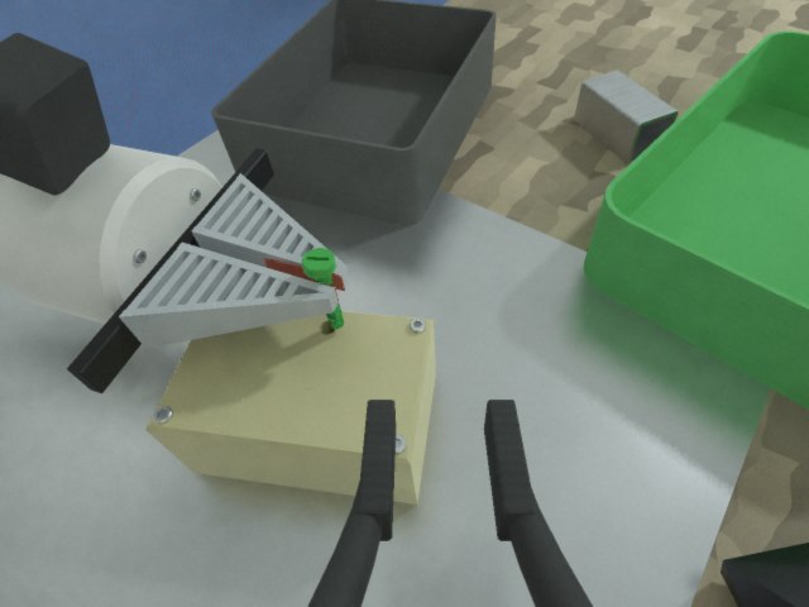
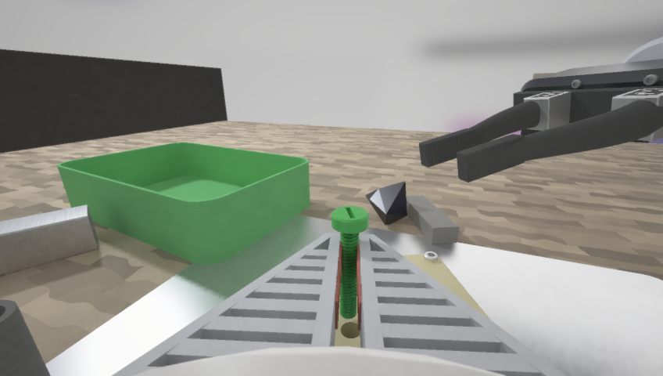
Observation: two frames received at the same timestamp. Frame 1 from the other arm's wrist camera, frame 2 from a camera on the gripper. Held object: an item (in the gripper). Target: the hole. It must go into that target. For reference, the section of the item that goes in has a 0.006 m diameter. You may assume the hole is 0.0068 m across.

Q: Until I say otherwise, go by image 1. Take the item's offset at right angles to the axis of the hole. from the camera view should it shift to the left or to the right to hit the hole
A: to the left
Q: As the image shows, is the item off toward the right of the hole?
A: Yes
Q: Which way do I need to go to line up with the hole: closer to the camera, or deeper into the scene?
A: Deeper into the scene.
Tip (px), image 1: [337, 323]
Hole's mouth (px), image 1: [327, 327]
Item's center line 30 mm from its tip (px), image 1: [322, 274]
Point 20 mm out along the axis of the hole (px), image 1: [317, 296]
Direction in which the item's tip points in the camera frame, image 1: [0.06, 0.62, 0.78]
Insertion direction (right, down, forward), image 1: [0.06, 0.62, 0.78]
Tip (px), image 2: [348, 313]
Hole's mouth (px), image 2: [350, 330]
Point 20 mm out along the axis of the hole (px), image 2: [351, 280]
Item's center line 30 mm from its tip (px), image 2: [349, 236]
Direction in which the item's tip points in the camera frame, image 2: [0.00, 0.94, 0.33]
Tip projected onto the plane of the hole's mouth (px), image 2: [348, 319]
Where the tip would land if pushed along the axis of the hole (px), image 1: [338, 328]
